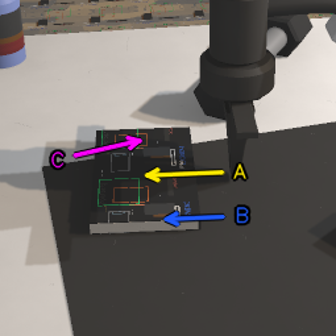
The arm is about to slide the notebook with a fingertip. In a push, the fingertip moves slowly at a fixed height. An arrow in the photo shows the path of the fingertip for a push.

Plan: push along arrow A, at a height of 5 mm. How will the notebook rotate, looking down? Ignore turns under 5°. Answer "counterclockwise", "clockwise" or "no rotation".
no rotation
